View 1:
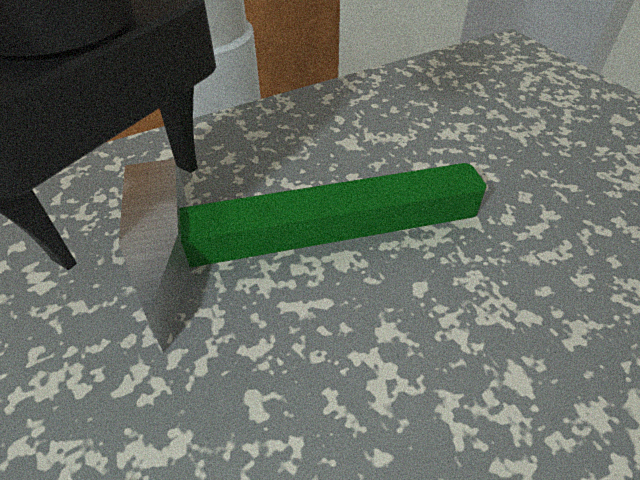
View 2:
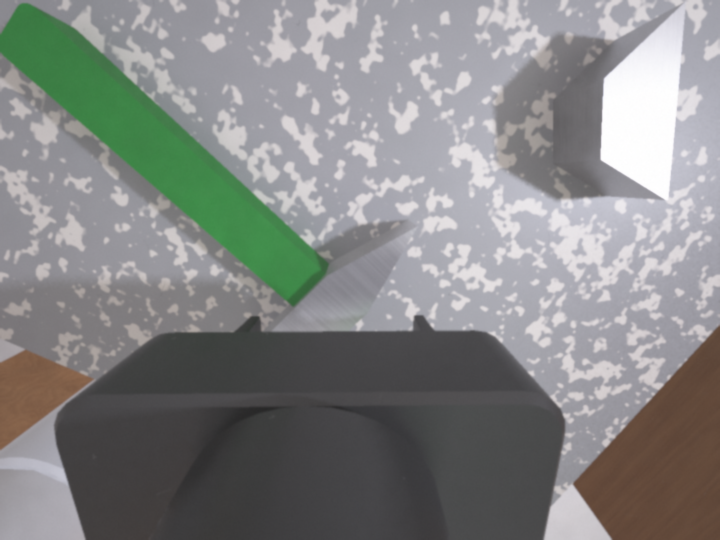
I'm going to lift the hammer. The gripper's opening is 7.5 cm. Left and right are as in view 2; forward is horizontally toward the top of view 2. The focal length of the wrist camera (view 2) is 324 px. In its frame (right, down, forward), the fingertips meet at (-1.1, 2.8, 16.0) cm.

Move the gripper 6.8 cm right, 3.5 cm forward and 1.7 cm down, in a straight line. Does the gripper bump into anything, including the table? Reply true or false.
true

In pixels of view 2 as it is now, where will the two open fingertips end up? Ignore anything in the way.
(396, 250) and (540, 250)

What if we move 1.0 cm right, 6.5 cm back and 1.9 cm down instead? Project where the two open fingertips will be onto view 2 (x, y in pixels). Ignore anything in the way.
(295, 411) and (418, 410)

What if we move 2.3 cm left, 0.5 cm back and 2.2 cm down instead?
(231, 317) and (364, 316)
